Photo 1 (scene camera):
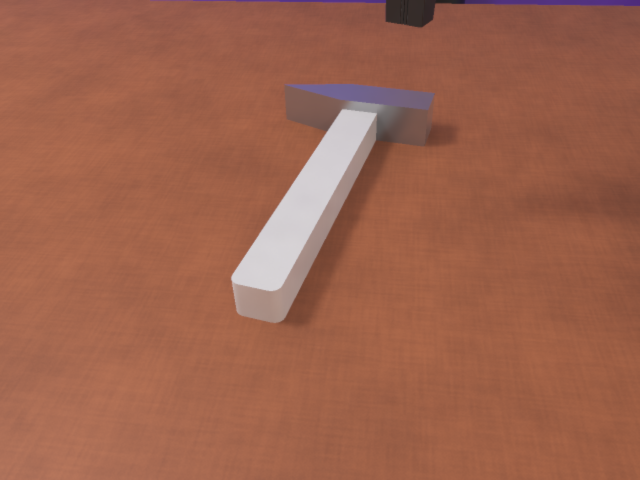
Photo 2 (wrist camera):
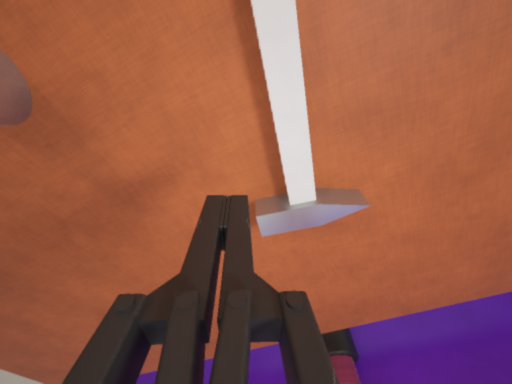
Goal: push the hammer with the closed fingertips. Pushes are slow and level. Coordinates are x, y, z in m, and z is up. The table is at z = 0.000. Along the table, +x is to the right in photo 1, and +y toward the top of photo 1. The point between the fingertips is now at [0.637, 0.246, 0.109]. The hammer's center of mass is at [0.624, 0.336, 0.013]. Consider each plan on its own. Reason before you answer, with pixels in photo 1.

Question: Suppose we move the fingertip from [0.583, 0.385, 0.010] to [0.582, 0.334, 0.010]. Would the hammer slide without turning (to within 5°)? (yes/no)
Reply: Center of mass: [365, 119]
Path: [308, 95] to [305, 126]
Looking along the push, its line passes 0.042 m right of the center of mass.
Pushing on the right turns it counterclockwise.
Answer: no

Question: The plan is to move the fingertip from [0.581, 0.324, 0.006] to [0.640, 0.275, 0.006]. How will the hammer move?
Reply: Center of mass: [365, 119]
Path: [303, 138] to [397, 174]
Looking along the push, its line passes 0.036 m right of the center of mass.
Pushing on the right turns it counterclockwise.
Answer: It slides, and turns counterclockwise by about 45° (seen from above).
